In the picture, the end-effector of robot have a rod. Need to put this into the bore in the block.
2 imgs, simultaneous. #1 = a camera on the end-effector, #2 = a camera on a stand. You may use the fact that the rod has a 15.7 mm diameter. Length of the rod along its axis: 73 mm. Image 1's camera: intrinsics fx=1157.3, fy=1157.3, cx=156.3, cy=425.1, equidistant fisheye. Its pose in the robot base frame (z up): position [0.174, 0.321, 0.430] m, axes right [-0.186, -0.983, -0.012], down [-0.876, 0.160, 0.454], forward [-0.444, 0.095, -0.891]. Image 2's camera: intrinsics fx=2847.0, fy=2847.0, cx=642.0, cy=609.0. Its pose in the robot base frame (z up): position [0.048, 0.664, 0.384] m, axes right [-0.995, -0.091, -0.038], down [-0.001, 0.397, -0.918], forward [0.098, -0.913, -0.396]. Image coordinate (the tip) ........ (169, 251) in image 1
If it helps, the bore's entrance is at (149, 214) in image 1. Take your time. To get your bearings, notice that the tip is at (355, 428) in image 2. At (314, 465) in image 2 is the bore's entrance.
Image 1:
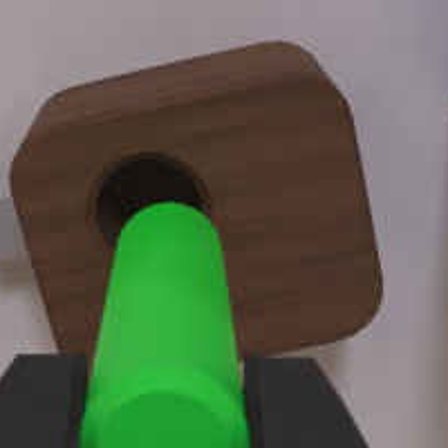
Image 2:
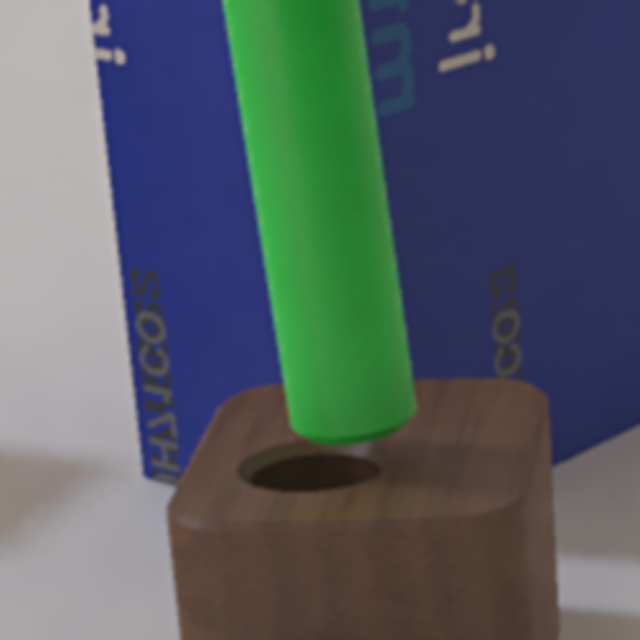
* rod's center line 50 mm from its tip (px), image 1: (166, 365)
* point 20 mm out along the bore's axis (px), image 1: (146, 255)
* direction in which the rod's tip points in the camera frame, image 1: [0.02, -0.39, 0.92]
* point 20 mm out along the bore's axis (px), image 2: (301, 312)
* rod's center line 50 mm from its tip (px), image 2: (295, 33)
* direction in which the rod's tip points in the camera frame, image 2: [0.10, 0.92, 0.38]
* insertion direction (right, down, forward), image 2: [0.04, 0.92, 0.40]
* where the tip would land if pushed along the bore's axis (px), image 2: (358, 458)
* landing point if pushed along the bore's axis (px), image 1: (169, 243)

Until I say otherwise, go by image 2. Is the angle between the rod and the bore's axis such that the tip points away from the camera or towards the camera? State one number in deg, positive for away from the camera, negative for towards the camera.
-1

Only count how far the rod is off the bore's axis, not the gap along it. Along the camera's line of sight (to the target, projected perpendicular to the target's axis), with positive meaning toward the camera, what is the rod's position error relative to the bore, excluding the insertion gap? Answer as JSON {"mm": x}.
{"mm": -1.0}

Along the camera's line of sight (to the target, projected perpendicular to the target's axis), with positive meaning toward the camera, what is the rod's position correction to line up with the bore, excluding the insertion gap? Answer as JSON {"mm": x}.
{"mm": 1.0}

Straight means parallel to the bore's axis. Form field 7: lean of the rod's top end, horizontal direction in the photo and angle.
Left, 4°

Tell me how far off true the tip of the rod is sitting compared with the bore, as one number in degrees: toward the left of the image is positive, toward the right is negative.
-4°

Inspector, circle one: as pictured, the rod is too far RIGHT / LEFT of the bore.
Right

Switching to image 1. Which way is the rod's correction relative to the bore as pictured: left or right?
Left

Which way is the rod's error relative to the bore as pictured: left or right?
Right
